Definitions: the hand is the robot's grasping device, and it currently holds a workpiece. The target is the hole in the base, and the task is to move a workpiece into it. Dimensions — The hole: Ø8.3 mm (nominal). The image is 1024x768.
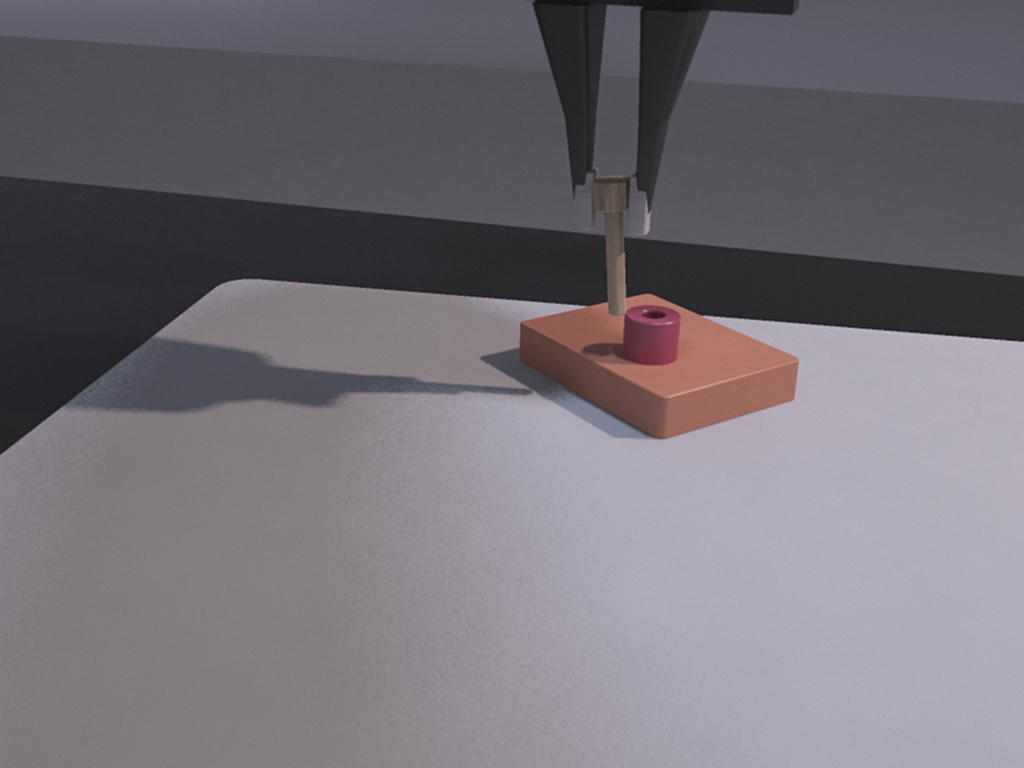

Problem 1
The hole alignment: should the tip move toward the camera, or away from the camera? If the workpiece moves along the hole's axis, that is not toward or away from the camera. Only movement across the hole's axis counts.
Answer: Away
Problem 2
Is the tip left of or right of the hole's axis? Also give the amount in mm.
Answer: Left, 12.1 mm
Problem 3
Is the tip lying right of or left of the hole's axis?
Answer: Left
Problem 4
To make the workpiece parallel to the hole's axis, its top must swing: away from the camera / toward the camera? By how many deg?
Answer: Toward, 2°
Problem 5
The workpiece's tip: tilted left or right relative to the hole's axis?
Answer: Right
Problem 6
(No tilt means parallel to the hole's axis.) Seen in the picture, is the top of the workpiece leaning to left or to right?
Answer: left
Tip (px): [617, 314]
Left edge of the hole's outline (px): [640, 313]
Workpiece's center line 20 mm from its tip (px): [615, 257]
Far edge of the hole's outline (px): [652, 310]
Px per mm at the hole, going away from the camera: 1.0
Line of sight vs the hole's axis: 70°
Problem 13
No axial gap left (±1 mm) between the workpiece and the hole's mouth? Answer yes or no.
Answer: Yes
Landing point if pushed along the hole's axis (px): [617, 315]
